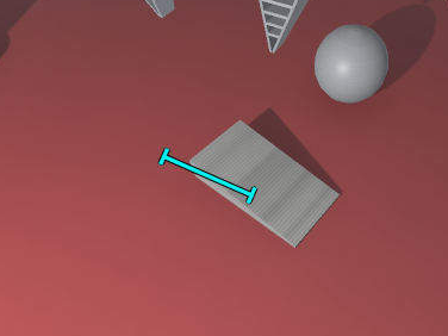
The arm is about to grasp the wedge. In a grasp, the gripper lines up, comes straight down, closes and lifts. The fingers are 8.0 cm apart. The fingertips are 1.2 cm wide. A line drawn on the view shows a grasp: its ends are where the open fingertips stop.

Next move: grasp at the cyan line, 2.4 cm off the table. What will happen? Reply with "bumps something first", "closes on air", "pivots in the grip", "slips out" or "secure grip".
closes on air
